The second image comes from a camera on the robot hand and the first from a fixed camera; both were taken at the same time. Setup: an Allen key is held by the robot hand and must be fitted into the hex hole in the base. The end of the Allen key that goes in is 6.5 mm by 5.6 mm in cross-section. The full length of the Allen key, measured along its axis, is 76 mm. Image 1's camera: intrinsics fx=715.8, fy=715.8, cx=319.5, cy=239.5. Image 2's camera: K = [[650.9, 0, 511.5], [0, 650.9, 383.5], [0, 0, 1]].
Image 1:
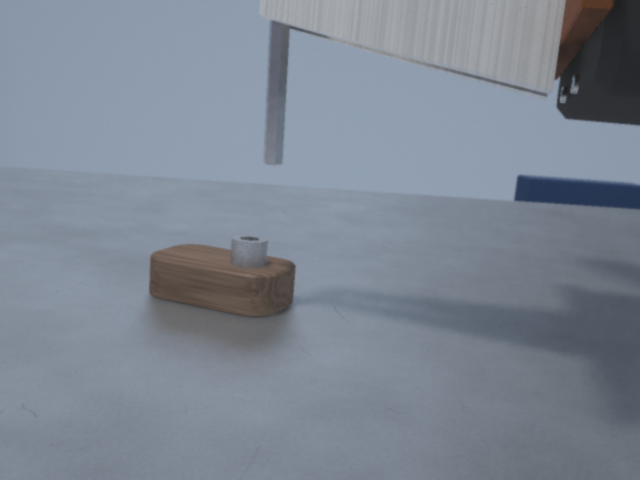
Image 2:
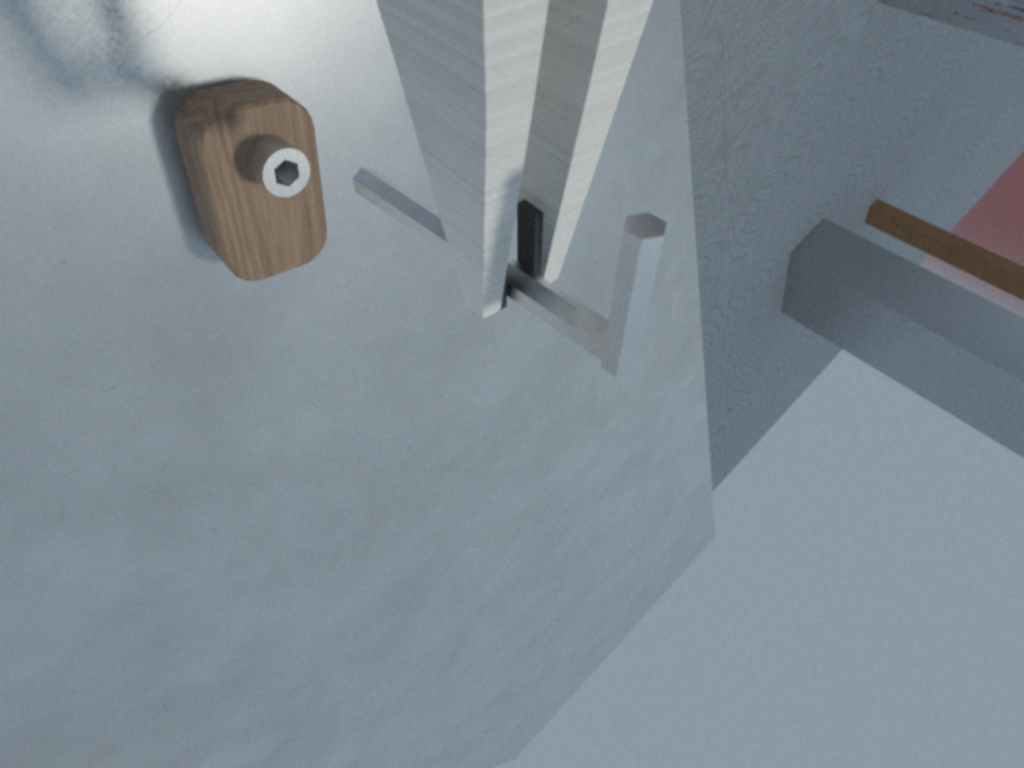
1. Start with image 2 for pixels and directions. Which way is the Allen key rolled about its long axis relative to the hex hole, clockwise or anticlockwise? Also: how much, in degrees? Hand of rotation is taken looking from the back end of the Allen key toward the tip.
6.9 deg anticlockwise
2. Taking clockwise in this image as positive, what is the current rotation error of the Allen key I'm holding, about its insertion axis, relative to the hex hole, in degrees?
-6.9°
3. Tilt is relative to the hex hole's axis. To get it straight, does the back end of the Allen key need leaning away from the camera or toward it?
Toward the camera
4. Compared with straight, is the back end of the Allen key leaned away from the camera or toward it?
Away from the camera
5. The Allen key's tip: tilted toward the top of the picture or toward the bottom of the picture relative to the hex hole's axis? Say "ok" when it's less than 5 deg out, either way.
ok
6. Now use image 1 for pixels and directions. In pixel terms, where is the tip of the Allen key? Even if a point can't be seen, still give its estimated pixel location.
(272, 163)
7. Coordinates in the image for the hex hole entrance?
(249, 238)
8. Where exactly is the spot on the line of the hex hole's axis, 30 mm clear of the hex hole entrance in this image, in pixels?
(255, 149)
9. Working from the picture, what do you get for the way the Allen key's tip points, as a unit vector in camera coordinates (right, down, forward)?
[-0.07, 0.97, 0.25]
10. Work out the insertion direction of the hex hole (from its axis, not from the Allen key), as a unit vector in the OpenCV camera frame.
[-0.08, 0.98, 0.19]
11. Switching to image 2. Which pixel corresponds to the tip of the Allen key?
(363, 179)
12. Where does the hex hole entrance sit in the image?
(287, 173)
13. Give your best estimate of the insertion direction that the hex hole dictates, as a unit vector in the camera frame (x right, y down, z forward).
[-0.66, -0.57, 0.49]
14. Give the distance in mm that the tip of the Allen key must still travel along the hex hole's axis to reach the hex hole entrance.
26.6 mm
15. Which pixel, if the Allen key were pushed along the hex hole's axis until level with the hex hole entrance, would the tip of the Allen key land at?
(302, 132)
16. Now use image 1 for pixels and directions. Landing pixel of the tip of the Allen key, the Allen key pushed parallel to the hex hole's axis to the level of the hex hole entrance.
(266, 245)
